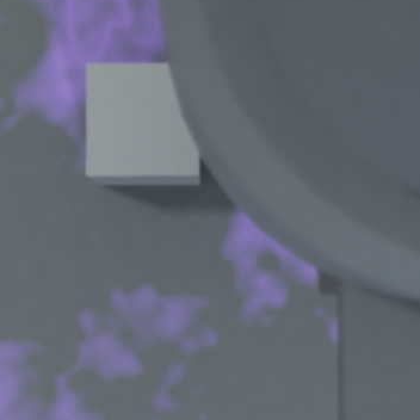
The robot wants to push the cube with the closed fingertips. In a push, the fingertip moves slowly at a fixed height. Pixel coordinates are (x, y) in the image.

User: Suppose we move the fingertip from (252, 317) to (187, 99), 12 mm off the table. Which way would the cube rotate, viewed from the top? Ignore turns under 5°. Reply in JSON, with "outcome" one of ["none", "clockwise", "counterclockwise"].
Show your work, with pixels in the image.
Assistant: In the image, it goes mostly up.
The center of mass is at (146, 127).
The push's line passes right of the center of mass.
Pushing up, right of the center of mass, turns it counterclockwise.
Answer: {"outcome": "counterclockwise"}
